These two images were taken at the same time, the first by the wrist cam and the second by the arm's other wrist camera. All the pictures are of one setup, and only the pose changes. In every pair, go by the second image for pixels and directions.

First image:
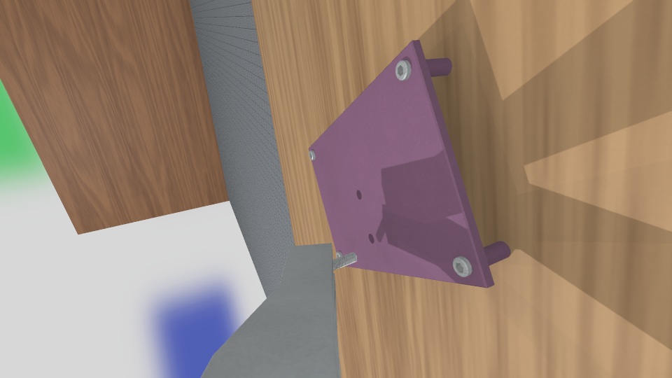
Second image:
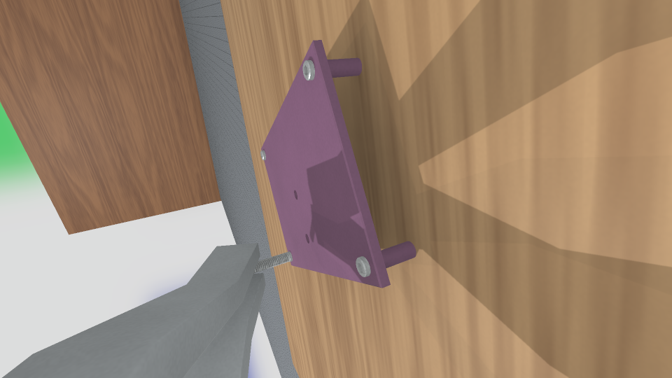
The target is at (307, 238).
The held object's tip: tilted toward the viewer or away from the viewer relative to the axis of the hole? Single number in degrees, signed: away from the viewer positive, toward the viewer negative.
13

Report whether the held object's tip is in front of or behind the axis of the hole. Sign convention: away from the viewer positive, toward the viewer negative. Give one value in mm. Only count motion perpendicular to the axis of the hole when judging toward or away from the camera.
-0.9

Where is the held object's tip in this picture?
(287, 257)

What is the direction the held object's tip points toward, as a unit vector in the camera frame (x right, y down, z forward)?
[0.79, -0.16, 0.59]

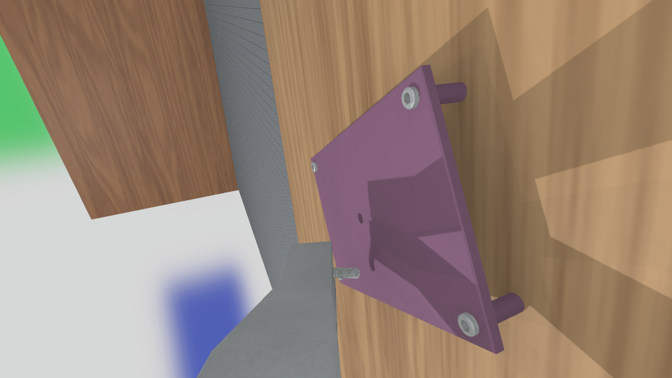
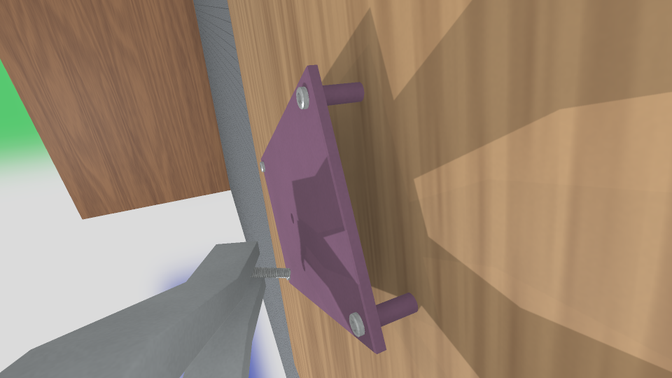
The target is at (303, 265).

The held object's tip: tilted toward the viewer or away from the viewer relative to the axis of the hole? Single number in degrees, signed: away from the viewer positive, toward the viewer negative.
12

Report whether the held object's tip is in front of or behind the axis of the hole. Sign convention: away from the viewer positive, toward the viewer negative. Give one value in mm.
3.1

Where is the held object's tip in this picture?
(289, 273)

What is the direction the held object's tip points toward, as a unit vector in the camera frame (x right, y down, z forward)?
[0.88, 0.14, 0.45]

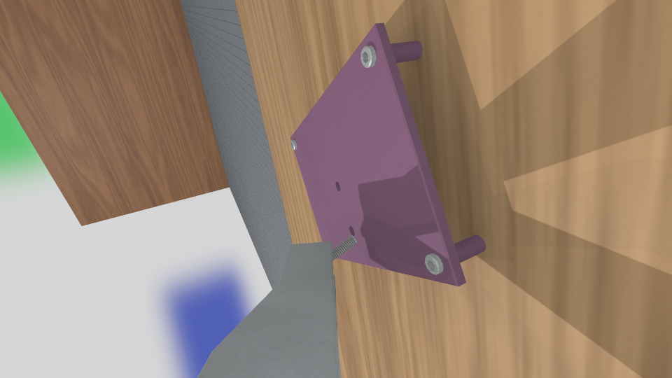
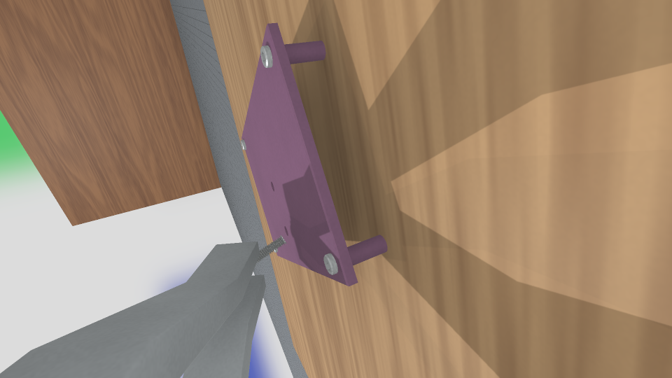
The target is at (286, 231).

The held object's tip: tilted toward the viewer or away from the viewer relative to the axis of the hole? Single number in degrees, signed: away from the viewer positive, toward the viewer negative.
-8

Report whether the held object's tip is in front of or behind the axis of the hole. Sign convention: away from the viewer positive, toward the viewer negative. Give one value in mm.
-8.2

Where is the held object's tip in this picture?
(283, 239)

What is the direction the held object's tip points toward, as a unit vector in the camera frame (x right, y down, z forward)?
[0.81, -0.54, 0.25]
